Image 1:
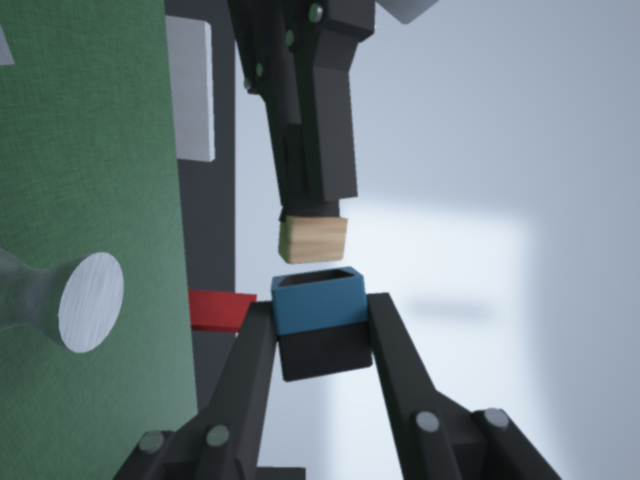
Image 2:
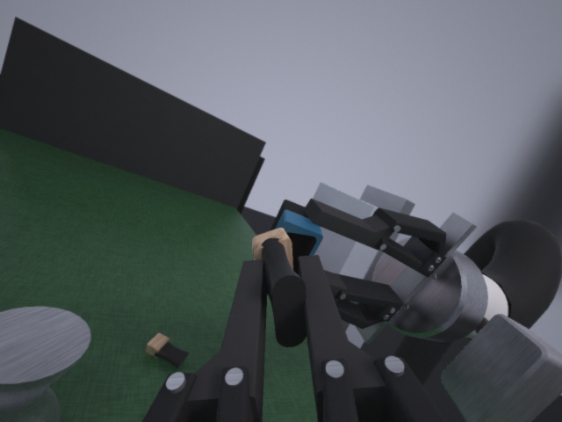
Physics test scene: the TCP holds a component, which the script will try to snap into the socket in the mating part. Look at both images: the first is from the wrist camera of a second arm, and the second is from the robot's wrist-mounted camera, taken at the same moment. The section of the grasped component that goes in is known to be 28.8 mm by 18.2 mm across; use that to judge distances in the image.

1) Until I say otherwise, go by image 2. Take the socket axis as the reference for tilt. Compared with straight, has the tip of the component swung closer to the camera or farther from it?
farther
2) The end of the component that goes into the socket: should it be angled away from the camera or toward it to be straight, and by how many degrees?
Toward the camera, 8.3°
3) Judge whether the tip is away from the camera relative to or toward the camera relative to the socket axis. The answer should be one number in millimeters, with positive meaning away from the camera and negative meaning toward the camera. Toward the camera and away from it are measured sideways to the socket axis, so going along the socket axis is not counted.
-3.7
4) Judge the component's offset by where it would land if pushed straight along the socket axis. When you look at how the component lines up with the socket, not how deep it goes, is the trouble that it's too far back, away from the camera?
No
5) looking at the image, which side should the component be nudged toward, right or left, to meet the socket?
right
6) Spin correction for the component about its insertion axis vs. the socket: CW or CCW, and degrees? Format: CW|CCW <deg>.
CW 25.7
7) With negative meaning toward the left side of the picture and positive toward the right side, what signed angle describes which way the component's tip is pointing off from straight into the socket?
-11.2°
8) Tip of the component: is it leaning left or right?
Left.
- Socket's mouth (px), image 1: (314, 276)
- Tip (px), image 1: (307, 257)
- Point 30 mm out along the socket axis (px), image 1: (305, 201)
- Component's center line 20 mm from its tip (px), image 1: (311, 212)
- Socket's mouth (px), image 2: (291, 253)
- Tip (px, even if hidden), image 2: (269, 253)
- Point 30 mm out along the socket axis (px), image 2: (293, 287)
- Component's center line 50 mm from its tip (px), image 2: (288, 306)
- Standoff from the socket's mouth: 6.3 mm
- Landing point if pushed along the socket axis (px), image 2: (269, 247)
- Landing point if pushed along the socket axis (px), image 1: (309, 271)
